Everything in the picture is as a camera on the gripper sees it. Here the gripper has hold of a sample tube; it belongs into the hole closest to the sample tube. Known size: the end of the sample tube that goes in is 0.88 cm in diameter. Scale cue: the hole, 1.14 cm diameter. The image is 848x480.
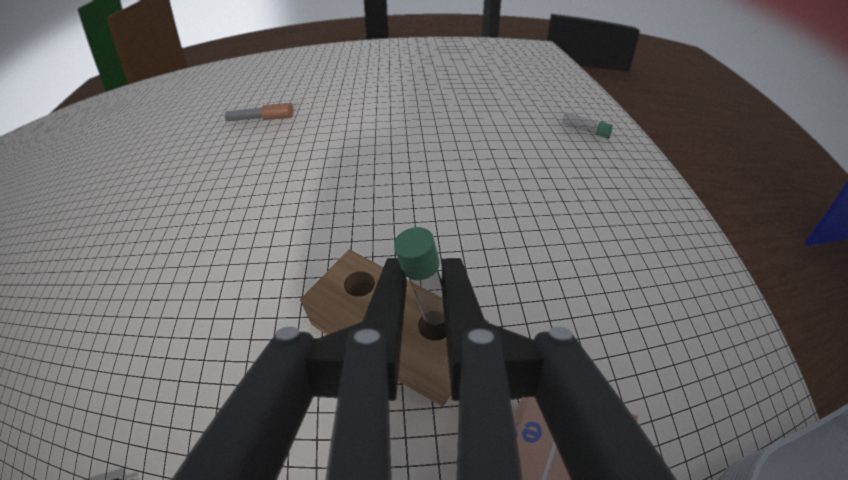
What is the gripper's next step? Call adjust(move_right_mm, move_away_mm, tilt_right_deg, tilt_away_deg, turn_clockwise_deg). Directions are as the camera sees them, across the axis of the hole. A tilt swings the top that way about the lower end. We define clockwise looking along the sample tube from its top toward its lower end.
adjust(-0.2, -3.0, 11, 0, 0)
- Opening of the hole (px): (435, 325)
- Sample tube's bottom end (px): (436, 314)
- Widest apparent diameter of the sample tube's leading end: 24 px
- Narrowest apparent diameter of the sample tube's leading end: 20 px
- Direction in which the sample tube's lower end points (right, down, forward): [0.19, 0.67, 0.72]
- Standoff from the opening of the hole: 2.5 mm
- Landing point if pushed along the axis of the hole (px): (436, 317)
